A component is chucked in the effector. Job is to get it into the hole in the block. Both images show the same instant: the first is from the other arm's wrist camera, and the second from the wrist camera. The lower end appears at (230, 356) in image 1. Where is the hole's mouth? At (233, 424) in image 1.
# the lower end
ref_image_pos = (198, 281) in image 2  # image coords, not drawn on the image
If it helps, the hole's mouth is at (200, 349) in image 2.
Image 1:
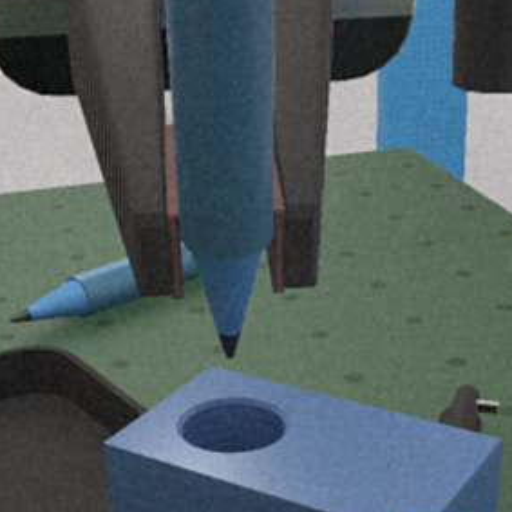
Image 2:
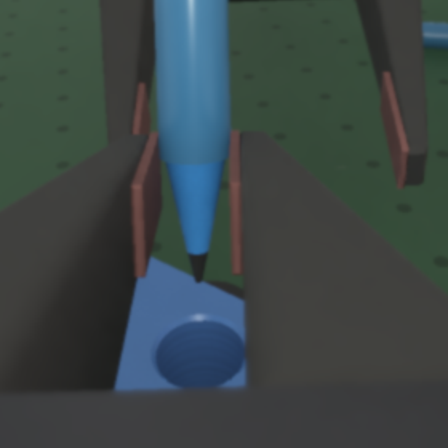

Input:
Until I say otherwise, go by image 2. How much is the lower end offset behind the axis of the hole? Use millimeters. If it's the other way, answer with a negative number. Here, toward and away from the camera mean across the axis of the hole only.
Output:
3.1
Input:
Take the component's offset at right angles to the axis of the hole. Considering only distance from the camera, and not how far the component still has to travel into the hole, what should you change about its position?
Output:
Move it closer to the camera
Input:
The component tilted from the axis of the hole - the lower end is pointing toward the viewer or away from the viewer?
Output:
Toward
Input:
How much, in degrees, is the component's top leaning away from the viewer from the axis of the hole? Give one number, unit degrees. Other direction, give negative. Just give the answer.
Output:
16
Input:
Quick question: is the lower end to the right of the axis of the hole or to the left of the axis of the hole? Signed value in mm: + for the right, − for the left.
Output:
0.4
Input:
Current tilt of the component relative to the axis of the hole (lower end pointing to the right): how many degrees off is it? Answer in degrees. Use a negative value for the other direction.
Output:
-1
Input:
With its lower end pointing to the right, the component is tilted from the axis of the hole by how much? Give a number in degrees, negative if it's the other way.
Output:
-1
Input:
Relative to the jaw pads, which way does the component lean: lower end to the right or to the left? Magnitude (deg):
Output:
0°
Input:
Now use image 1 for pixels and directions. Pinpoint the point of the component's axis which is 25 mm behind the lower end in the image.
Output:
(226, 247)
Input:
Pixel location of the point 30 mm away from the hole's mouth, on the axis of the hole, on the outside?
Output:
(227, 278)
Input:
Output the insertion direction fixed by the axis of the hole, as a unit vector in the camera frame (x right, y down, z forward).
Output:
[0.05, 0.92, 0.40]
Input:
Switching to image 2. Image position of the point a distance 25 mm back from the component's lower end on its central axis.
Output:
(195, 168)
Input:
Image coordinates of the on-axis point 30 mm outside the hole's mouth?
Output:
(194, 236)
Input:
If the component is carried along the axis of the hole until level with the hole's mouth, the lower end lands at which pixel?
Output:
(201, 339)
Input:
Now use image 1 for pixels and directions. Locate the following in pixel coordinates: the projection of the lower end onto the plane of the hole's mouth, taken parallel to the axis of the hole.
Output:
(233, 431)
